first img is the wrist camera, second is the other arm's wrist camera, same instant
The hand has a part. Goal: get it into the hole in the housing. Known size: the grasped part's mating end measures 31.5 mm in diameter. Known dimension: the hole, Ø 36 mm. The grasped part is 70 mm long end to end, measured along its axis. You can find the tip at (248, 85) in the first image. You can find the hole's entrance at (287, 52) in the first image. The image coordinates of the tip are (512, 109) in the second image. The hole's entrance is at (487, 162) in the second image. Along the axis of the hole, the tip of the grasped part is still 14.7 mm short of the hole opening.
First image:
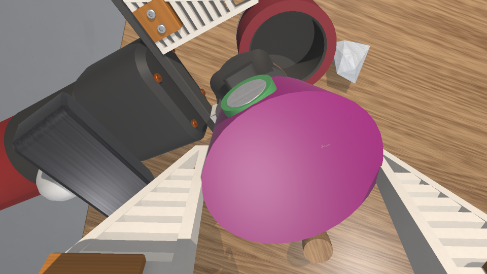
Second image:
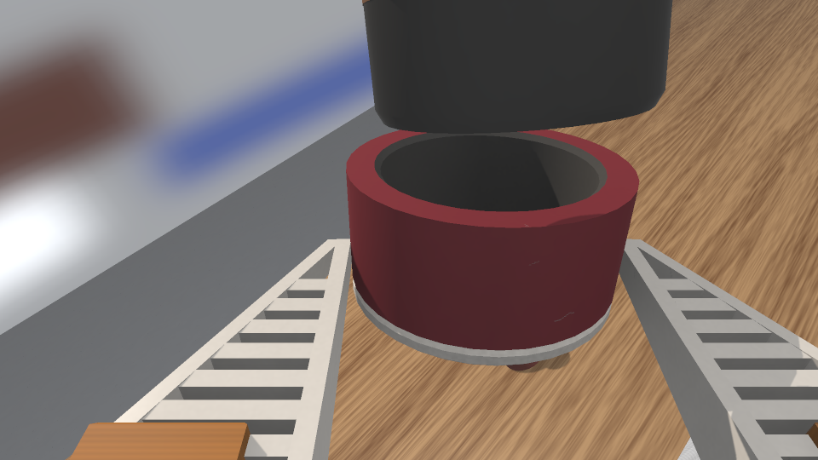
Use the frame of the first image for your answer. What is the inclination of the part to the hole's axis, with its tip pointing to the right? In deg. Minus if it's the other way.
-7
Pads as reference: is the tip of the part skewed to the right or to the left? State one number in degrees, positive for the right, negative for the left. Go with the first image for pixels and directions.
-10
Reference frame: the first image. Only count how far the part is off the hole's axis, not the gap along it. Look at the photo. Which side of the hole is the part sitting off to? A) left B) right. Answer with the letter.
A
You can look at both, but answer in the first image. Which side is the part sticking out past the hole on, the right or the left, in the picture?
left
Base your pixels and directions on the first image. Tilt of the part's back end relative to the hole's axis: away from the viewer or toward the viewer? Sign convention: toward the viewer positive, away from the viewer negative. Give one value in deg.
6
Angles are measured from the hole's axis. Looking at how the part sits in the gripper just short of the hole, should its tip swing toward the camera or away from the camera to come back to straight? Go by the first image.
Its tip should swing 6° toward the camera.
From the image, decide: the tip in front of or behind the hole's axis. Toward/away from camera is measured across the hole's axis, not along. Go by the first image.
behind
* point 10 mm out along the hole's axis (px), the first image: (292, 60)
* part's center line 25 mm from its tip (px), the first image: (260, 108)
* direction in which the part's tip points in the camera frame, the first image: [-0.16, -0.49, 0.85]
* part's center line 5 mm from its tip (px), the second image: (511, 63)
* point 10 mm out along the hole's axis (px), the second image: (492, 102)
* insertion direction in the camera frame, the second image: [0.00, 0.88, 0.47]
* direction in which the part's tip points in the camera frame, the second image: [0.09, 0.94, 0.34]
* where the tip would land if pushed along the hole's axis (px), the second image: (501, 222)
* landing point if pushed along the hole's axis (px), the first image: (246, 71)
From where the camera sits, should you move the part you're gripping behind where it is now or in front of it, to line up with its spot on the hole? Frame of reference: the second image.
Behind
